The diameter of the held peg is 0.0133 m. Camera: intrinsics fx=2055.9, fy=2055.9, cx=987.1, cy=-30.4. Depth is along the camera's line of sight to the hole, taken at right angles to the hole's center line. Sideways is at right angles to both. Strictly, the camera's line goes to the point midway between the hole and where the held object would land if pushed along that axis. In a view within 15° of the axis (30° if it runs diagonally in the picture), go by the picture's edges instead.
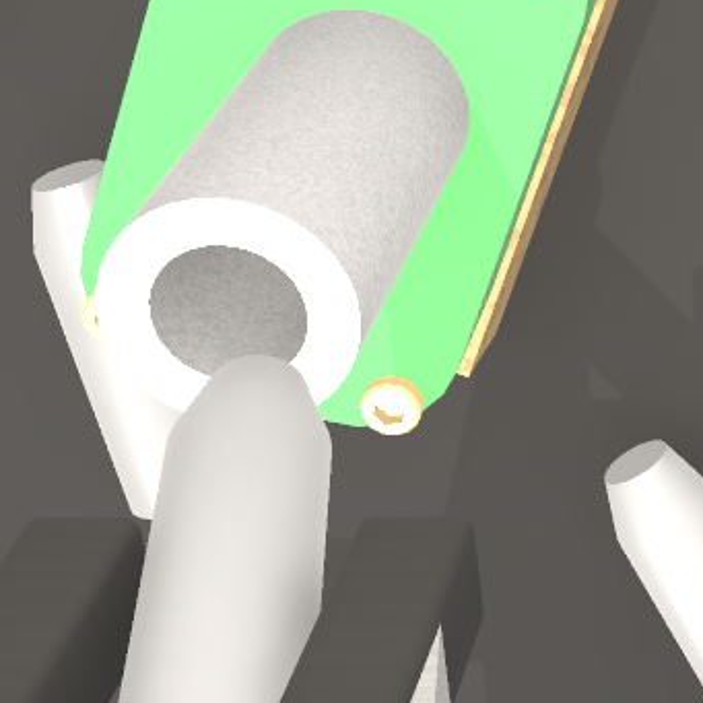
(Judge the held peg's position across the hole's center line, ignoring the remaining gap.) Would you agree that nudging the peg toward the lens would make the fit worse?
No
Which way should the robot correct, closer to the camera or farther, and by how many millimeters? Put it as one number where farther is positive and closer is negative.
-4 mm
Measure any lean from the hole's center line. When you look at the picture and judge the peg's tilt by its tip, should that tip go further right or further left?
The tip should go further right.
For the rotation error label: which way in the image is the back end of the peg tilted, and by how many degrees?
Right, 13.2°
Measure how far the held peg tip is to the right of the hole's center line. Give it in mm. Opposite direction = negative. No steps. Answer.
6
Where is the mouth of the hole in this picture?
(228, 314)
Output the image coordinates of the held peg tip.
(256, 395)
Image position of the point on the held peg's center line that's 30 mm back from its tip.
(225, 638)
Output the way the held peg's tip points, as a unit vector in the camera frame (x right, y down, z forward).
[-0.23, -0.42, 0.88]
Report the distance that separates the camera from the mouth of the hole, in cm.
19.5 cm
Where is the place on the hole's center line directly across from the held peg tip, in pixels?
(214, 335)
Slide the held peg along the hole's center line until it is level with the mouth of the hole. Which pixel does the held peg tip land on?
(269, 373)
